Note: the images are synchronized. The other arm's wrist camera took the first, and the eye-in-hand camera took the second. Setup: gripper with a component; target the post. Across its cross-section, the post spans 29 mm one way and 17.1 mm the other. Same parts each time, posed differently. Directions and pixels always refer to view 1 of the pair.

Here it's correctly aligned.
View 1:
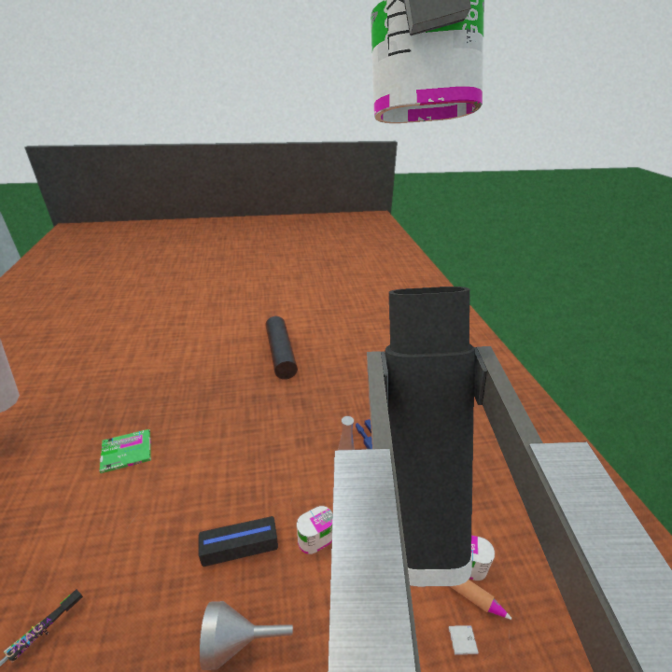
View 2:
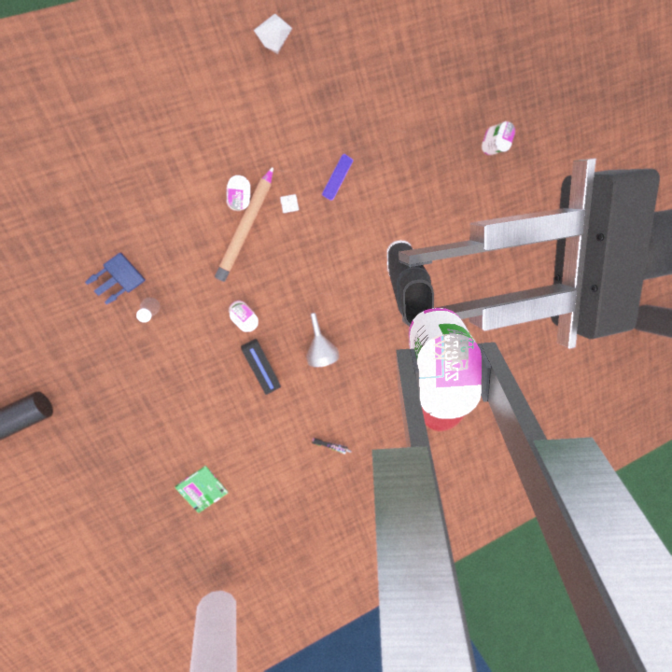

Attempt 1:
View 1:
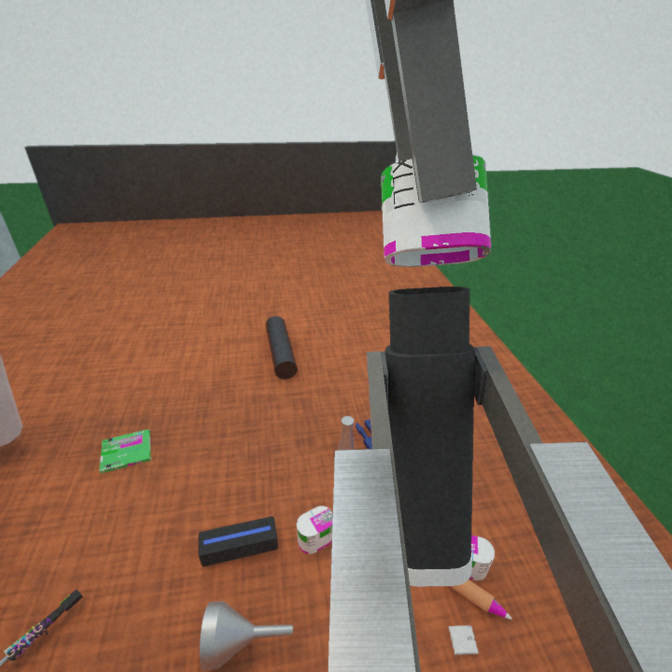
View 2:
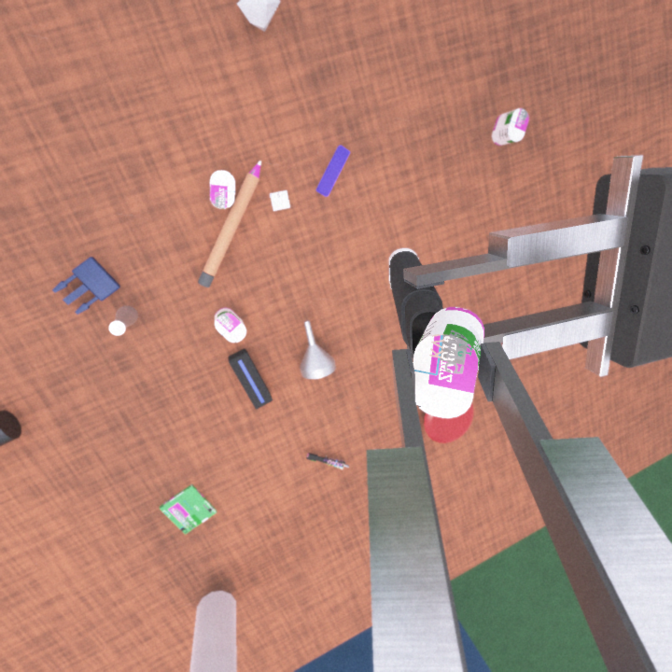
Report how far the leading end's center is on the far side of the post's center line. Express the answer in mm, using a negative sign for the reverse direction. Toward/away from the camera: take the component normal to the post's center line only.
-8.5
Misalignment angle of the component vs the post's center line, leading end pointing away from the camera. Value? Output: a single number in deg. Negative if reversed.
-19
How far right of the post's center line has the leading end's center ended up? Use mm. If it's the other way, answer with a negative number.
+2.8
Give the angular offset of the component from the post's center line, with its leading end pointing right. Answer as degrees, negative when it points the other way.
+2
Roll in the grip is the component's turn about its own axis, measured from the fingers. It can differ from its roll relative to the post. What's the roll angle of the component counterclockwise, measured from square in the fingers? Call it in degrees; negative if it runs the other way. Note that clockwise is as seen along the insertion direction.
-8
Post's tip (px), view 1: [428, 290]
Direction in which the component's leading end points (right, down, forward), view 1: [0.03, 0.99, -0.10]
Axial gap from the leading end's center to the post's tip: 12.4 mm

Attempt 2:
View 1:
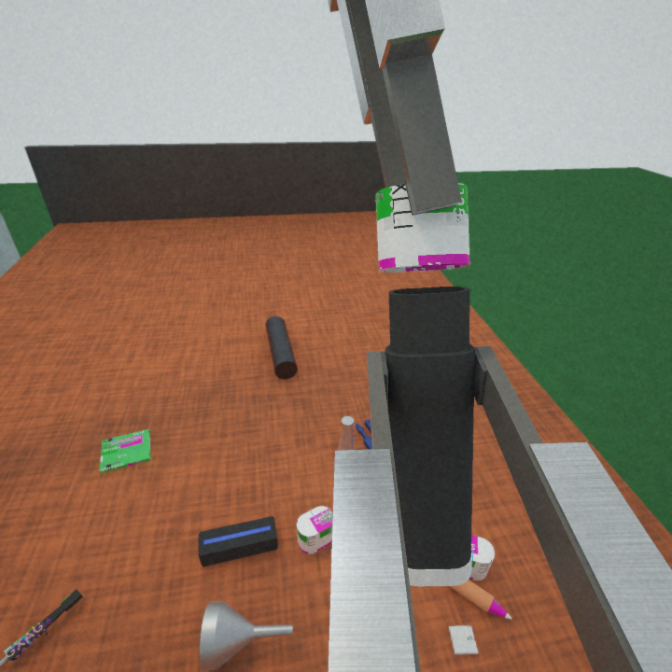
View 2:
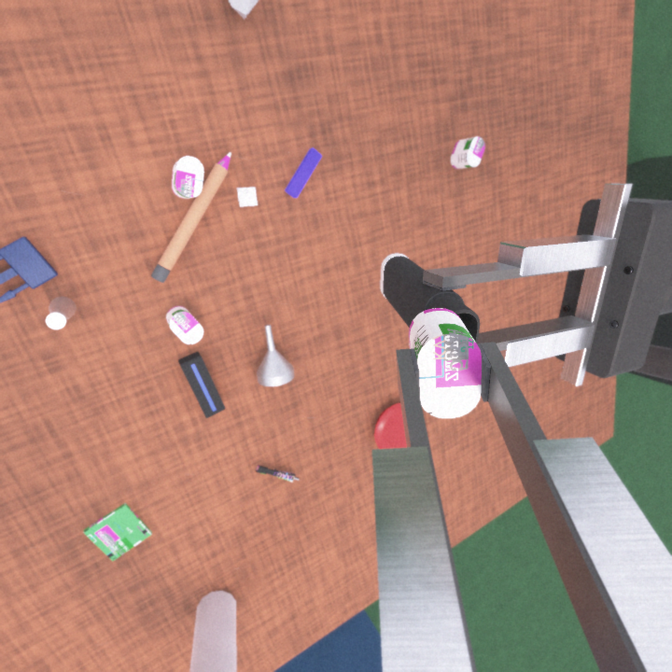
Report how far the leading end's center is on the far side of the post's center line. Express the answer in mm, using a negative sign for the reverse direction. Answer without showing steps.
+13.5
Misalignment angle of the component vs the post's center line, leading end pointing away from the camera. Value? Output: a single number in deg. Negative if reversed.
-10
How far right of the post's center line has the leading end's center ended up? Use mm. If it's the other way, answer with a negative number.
-1.7
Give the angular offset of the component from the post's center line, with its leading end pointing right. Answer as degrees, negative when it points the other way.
+2
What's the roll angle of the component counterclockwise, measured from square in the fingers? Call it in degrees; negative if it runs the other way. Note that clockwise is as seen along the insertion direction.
0
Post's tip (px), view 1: [428, 290]
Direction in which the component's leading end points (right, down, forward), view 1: [0.05, 1.00, 0.06]
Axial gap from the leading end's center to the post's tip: 6.8 mm

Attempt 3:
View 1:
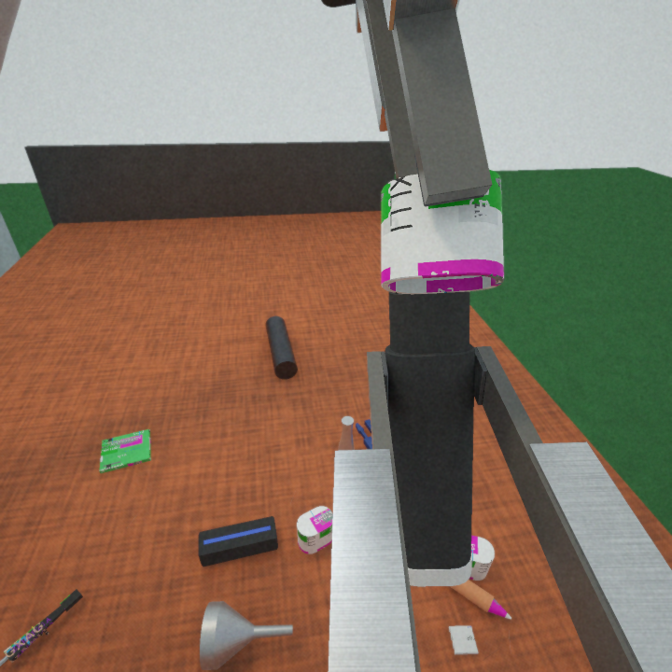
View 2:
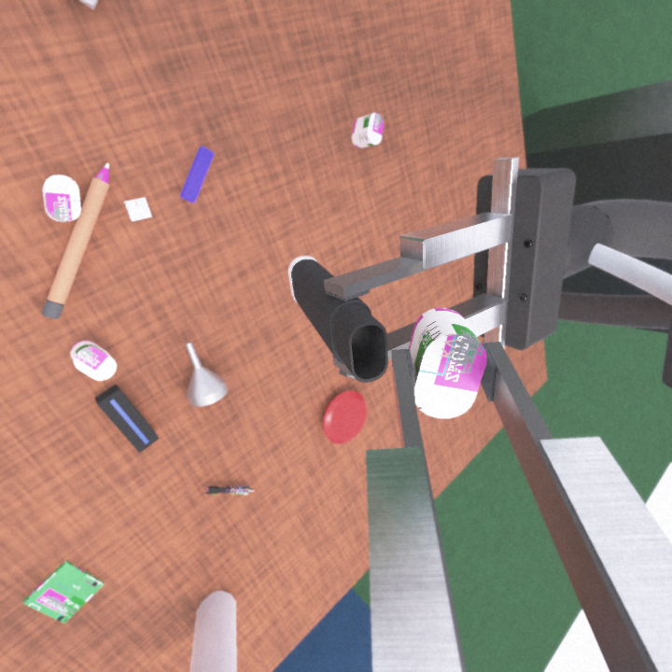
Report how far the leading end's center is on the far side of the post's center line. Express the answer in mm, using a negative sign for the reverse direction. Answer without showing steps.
-28.8
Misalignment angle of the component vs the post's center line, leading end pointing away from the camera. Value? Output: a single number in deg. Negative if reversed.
-20
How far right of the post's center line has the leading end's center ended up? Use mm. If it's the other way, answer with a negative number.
+3.8
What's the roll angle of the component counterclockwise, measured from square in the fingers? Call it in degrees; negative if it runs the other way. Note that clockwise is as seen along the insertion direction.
-16
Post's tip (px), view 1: [428, 290]
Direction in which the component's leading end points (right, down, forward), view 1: [-0.02, 0.99, -0.11]
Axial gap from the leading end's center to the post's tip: 5.4 mm
